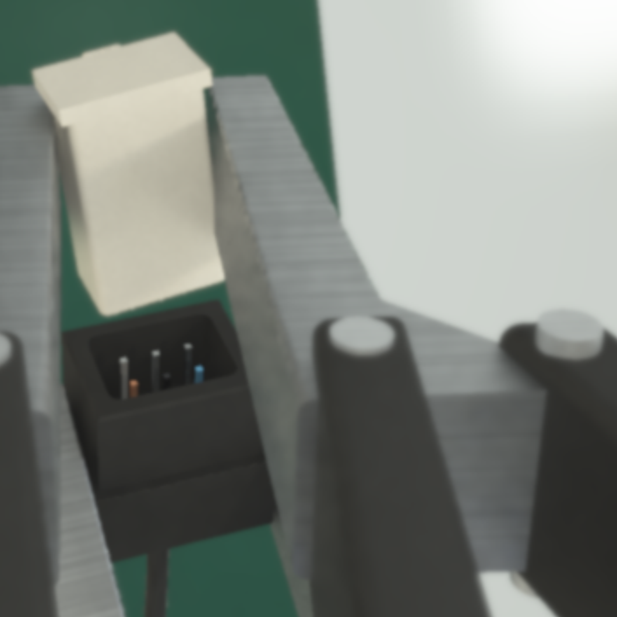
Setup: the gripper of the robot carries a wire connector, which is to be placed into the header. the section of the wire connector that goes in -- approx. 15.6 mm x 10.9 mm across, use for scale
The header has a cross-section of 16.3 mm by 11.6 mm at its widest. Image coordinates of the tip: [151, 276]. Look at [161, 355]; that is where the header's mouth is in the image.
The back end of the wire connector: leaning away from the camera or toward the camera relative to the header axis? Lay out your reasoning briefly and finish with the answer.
If it were straight, the wire connector would be seen about 50° from end-on
It's seen about 56° from end-on
Its back end leans 56 - 50 = 6° away from the camera, so its tip points toward the camera
Answer: Away

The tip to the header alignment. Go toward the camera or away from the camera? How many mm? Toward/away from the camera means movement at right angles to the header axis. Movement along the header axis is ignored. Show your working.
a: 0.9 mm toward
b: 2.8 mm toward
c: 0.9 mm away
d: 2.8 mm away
Tip at [151, 276], header at [161, 355]
Gap along the axis ≈ 10.2 mm
Pushed straight in, it lands at [150, 339]
Its miss has a component of 15.7 px away from the camera
Scale that way ≈ 5.55 px/mm
Offset = 15.7 / 5.55 = 2.8 mm
Answer: b

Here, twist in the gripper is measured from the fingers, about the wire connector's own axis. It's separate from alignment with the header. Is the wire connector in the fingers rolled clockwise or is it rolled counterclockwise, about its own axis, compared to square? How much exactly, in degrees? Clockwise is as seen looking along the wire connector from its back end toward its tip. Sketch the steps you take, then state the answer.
Across its tip, its midline runs from [89, 294] to [211, 257]
Square in the fingers, that would run from [86, 284] to [215, 267]
So it's rolled about 16° counterclockwise
Answer: 16° counterclockwise

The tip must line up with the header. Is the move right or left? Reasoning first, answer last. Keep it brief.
Tip at [151, 276], header at [161, 355]
Gap along the axis ≈ 10.2 mm
Pushed straight in, it lands at [150, 339]
Its miss has a component of 10.6 px left
Scale that way ≈ 8.12 px/mm
Offset = 10.6 / 8.12 = 1.3 mm
Answer: Right

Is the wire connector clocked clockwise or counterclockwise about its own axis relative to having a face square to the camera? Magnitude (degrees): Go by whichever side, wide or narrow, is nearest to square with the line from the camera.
14° counterclockwise

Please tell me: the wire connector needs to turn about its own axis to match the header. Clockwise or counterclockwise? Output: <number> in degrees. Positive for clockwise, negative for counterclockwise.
1

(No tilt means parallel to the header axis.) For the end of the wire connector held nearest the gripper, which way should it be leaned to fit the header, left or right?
right

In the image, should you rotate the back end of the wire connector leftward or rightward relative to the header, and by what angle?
Rightward, 8°

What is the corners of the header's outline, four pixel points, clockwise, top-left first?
[84, 338], [207, 312], [240, 373], [111, 401]

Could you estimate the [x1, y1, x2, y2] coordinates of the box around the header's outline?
[84, 312, 240, 401]

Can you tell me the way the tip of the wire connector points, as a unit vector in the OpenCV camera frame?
[0.15, 0.86, 0.48]
